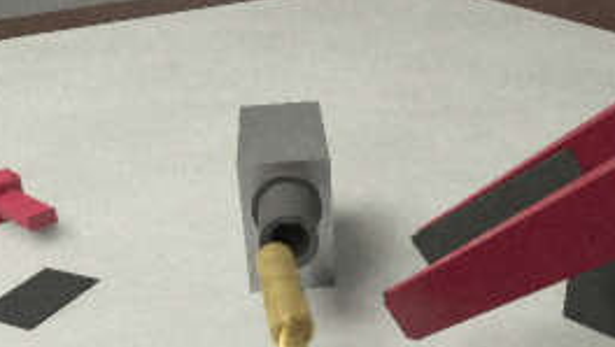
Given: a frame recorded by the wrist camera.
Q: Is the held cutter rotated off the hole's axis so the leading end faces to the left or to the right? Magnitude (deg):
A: 5° left

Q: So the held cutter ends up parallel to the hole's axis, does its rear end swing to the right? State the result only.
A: No

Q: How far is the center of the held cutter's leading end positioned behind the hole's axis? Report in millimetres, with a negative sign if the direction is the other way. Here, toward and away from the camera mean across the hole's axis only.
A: -1.2

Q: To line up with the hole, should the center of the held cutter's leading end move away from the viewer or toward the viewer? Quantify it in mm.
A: 1.2 mm away

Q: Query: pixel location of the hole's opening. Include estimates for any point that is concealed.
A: (289, 242)

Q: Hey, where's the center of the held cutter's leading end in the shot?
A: (274, 258)

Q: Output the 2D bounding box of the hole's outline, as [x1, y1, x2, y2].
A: [268, 223, 310, 261]

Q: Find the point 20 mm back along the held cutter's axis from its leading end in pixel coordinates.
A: (285, 301)

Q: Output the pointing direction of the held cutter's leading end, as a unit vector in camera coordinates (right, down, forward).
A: [-0.14, -0.56, 0.81]

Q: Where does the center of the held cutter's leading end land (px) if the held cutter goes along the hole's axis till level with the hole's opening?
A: (273, 239)

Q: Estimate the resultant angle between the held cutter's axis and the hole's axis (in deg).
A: 5
